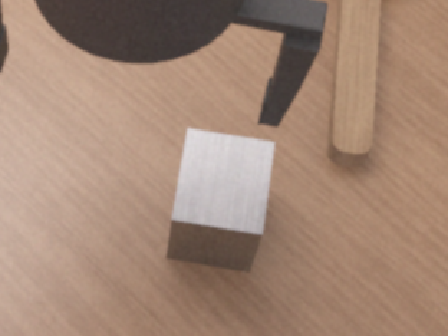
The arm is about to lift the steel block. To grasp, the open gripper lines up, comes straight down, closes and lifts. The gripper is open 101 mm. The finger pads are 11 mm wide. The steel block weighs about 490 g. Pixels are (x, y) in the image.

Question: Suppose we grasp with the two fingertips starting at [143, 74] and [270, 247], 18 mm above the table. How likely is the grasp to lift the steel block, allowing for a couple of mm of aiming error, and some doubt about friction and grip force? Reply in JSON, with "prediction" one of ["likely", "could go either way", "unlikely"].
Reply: {"prediction": "unlikely"}
